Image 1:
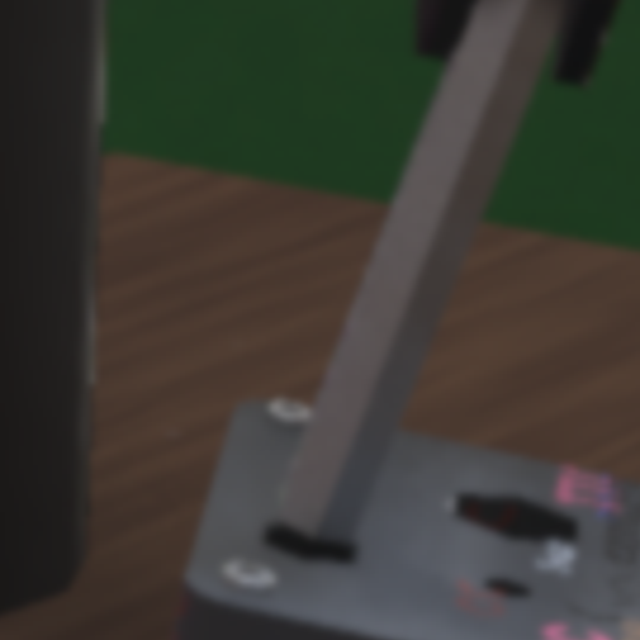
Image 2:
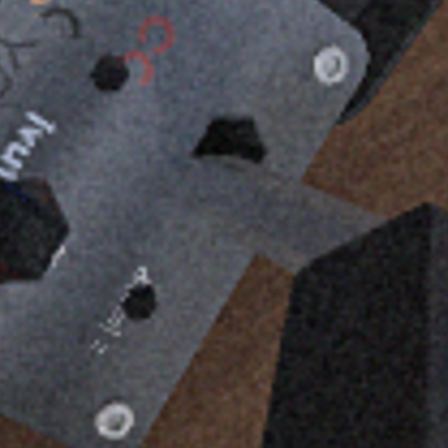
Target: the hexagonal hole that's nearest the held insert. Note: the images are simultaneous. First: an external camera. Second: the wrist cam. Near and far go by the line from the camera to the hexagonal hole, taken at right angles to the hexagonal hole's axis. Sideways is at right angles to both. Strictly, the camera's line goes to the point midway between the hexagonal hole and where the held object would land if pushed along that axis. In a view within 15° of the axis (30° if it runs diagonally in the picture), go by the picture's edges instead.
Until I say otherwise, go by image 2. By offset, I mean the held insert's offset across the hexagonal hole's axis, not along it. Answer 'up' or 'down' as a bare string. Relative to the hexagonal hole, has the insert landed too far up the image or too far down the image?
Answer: down
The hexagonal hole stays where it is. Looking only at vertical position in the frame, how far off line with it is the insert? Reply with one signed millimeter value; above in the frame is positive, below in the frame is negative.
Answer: -4.3 mm
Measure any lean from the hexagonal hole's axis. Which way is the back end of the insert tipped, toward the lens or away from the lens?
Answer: Toward the lens
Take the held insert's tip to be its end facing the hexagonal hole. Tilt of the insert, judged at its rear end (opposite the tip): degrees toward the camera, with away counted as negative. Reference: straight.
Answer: 7°
